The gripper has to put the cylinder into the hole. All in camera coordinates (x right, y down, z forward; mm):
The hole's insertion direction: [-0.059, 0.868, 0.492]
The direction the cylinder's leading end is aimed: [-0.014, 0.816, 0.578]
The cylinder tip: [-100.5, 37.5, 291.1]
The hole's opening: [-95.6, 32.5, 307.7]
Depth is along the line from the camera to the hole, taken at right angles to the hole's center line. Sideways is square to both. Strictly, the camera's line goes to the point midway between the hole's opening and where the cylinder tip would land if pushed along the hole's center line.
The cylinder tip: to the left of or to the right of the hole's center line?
left
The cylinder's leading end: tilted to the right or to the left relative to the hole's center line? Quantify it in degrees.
right, 4°
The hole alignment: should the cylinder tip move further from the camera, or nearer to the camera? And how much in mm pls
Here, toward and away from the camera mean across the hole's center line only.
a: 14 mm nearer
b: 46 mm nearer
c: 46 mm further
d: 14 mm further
d
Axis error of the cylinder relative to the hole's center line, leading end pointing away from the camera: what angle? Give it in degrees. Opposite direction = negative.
5
